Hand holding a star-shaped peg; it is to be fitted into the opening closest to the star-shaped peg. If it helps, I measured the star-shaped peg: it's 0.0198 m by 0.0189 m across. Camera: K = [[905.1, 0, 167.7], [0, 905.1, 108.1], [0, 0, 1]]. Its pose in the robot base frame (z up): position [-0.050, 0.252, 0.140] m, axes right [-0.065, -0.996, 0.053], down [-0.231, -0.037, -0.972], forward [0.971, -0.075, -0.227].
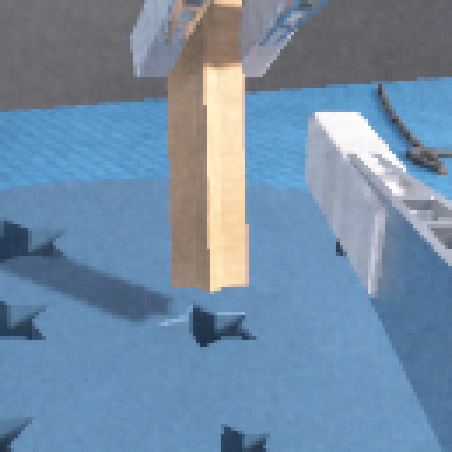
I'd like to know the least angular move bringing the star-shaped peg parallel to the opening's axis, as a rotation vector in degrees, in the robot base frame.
[4, -12, 0]
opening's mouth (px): (211, 324)

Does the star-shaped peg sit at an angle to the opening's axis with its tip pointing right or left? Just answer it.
right

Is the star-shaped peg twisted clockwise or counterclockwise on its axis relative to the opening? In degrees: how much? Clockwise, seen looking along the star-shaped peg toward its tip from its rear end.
13° counterclockwise
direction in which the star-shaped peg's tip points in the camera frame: [0.03, 1.00, 0.03]

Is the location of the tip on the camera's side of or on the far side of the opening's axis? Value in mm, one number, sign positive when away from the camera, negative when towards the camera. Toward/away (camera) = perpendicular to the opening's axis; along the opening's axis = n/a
-3

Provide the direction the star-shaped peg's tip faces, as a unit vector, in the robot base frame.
[-0.20, -0.06, -0.98]

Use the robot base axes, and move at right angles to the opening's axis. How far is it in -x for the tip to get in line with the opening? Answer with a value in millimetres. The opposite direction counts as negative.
-3

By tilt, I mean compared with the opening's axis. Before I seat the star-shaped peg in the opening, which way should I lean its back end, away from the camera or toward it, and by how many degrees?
Toward the camera, by 11 degrees.

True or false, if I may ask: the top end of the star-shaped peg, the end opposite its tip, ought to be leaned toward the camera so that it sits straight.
True
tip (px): (209, 283)
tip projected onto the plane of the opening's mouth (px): (206, 329)
